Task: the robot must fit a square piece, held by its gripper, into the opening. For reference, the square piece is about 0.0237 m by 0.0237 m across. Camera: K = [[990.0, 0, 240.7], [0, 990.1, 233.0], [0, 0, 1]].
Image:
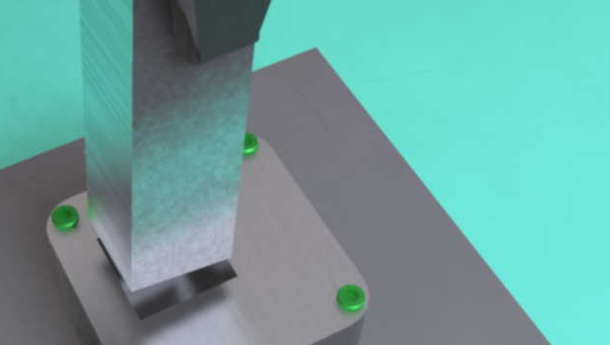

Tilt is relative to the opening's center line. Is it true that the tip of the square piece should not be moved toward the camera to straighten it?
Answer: Yes

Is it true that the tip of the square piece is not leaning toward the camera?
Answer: No

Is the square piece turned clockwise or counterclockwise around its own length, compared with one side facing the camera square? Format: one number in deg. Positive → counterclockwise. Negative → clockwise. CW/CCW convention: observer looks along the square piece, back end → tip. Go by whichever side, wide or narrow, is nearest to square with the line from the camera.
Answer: 26

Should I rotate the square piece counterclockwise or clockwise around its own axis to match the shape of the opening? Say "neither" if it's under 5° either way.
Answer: neither

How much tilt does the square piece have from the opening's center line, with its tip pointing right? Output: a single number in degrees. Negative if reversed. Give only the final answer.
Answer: -6

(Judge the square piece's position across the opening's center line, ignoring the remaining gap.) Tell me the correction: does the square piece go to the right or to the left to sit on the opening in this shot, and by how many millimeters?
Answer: To the right, 1.2 millimeters

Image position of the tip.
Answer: (158, 237)

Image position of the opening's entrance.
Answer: (166, 257)

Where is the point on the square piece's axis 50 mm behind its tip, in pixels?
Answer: (164, 52)

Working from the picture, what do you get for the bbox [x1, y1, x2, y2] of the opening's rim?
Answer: [96, 199, 238, 320]

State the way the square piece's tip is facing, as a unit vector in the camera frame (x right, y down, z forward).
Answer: [-0.08, 0.69, 0.72]

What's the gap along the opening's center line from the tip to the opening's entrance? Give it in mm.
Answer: 9.1 mm

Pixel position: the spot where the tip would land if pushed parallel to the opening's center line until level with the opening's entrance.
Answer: (161, 259)
